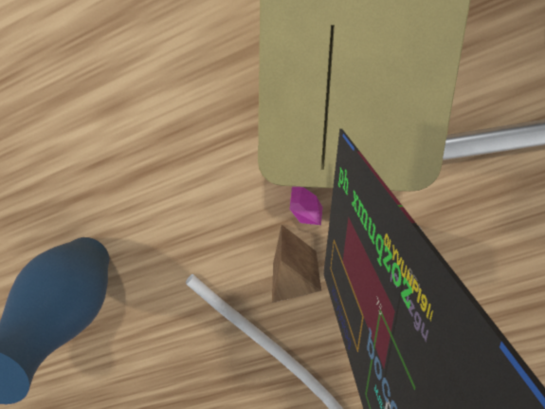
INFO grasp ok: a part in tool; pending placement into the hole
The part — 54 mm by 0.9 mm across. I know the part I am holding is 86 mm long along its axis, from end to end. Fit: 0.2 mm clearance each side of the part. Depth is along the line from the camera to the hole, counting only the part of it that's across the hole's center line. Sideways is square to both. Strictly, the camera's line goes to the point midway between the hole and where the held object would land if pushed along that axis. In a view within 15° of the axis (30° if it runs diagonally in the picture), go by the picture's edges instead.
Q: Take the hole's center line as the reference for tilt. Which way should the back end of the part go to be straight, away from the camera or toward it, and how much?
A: Toward the camera, 2 degrees.

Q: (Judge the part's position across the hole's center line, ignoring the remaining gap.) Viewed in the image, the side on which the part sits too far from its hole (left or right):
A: Left

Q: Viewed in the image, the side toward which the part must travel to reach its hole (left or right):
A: Right

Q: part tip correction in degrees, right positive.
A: 5

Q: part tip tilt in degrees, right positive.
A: -5

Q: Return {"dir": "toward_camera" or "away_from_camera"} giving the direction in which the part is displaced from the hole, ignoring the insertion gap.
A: {"dir": "away_from_camera"}

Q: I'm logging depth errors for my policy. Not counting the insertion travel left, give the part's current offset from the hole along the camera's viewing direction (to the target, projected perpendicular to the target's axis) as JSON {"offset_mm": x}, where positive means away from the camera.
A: {"offset_mm": 27.9}

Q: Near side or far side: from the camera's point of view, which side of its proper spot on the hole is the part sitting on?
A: Far side
